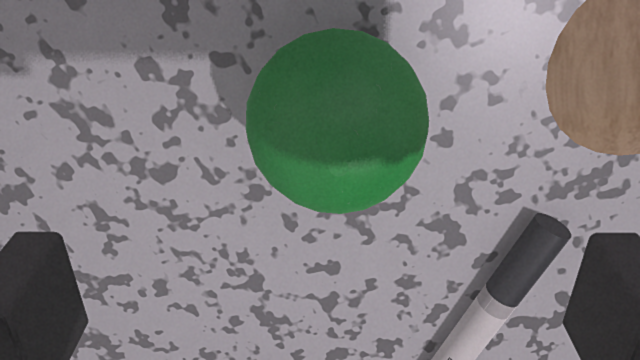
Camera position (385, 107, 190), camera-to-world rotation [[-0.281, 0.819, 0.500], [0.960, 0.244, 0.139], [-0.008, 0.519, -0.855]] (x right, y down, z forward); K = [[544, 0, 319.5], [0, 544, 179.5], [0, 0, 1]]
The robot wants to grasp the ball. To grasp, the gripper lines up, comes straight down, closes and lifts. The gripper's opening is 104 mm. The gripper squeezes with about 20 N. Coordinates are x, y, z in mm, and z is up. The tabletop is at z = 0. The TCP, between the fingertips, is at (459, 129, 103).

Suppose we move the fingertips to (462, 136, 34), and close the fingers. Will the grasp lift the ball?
Yes.
